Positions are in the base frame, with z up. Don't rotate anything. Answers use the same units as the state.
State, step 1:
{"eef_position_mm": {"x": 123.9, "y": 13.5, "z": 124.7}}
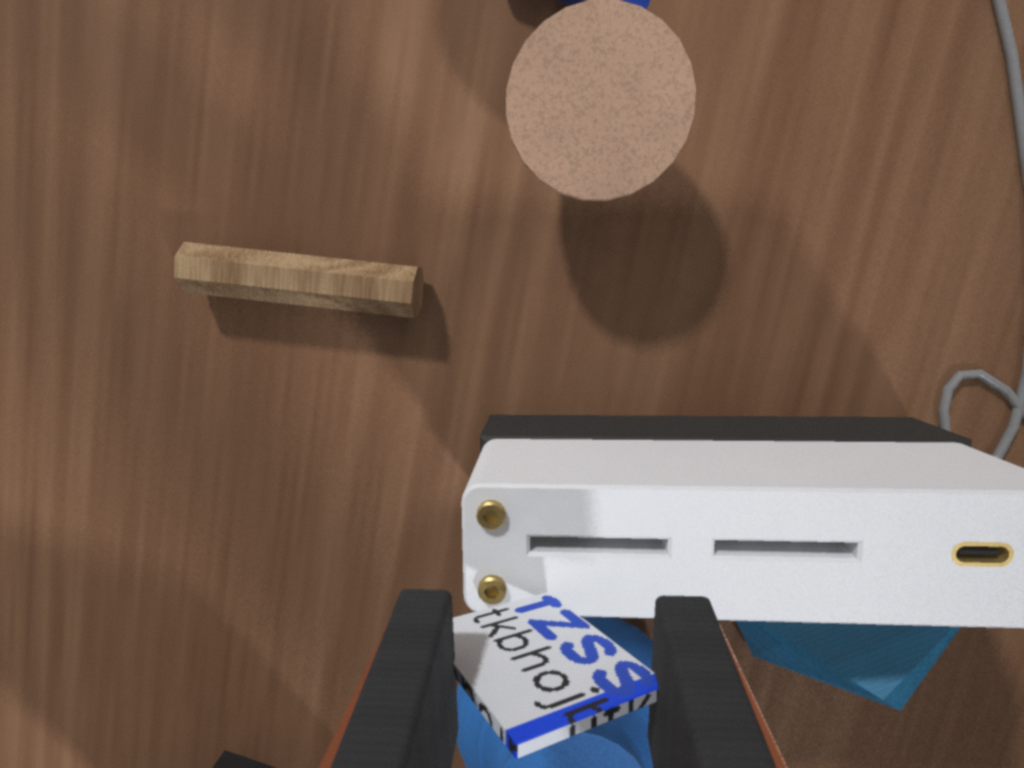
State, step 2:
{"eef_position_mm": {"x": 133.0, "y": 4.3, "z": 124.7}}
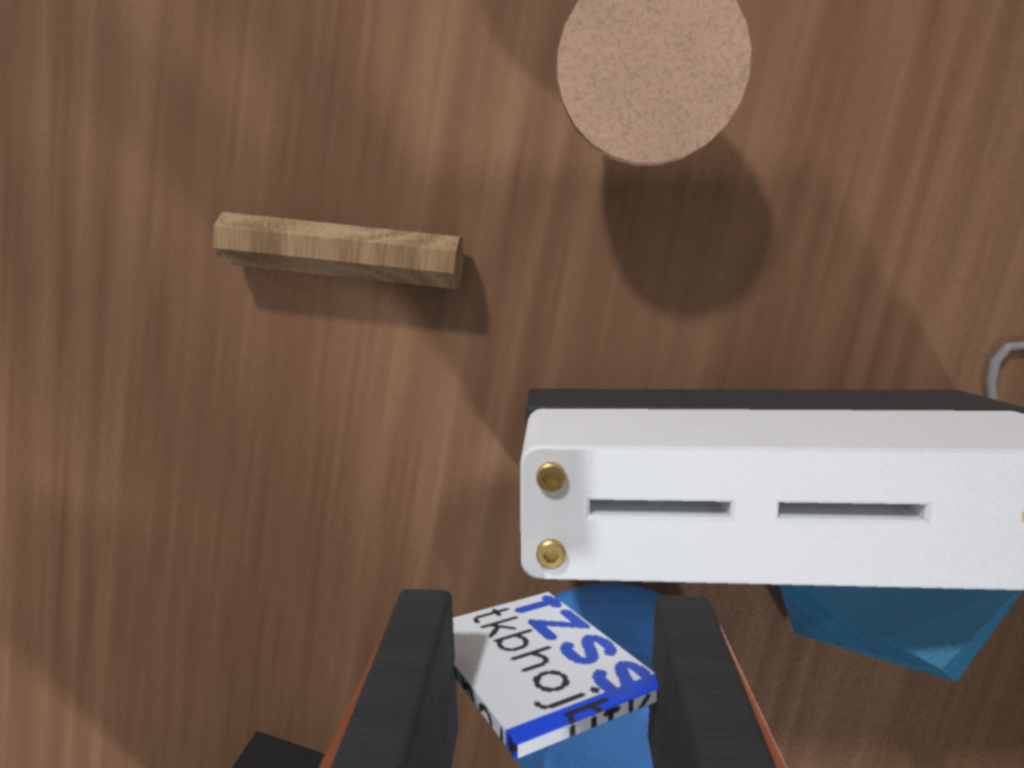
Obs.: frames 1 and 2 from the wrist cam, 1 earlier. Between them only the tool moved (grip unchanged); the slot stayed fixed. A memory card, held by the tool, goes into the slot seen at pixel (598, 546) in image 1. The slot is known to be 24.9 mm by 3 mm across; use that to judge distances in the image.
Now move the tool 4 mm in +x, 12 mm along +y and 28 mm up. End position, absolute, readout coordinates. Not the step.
{"x": 137.0, "y": 16.3, "z": 152.7}
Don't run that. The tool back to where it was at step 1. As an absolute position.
{"x": 123.9, "y": 13.5, "z": 124.7}
